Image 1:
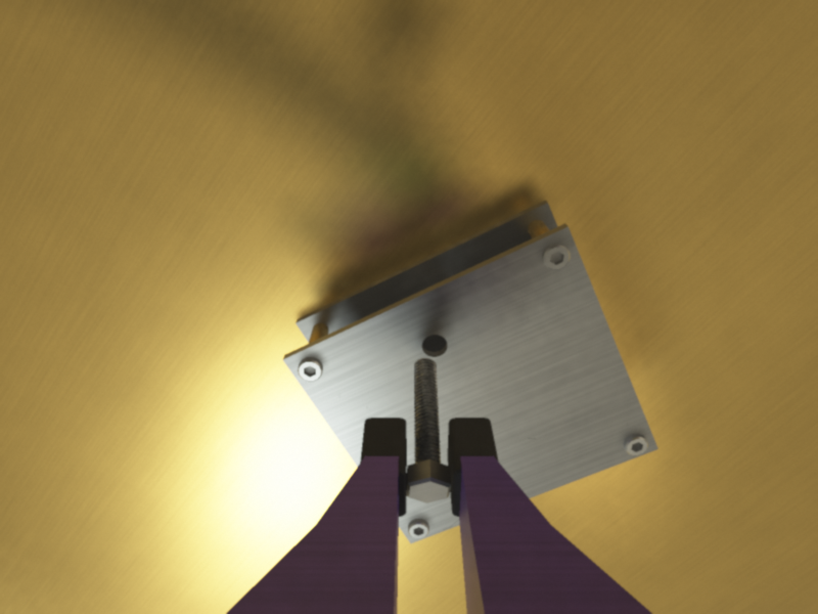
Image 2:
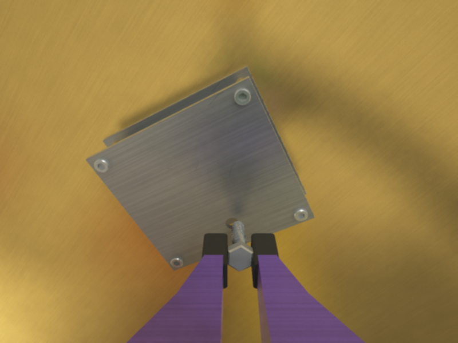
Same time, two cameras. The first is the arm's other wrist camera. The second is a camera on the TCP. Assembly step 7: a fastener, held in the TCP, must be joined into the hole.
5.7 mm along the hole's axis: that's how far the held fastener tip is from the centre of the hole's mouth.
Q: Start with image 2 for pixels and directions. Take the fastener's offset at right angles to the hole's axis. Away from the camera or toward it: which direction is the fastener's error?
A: Toward the camera.
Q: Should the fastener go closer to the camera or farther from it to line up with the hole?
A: Farther
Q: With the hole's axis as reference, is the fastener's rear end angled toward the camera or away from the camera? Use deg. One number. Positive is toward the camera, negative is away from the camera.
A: 18.8
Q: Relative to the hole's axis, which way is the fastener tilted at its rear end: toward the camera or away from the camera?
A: toward
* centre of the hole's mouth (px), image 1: (434, 345)
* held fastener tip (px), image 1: (425, 364)
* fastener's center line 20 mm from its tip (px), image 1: (426, 430)
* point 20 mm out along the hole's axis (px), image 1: (439, 387)
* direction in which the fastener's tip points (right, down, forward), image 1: [0.00, -0.70, 0.72]
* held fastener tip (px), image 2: (237, 226)
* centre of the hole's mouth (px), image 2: (232, 223)
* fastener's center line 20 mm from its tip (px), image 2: (239, 242)
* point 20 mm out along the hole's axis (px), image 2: (231, 251)
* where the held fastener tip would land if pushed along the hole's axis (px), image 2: (237, 219)
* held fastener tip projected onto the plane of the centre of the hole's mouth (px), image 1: (424, 353)
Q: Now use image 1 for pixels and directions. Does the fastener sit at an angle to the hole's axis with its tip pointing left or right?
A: right
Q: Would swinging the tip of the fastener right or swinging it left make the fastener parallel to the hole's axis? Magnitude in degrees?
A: 2.6 deg left
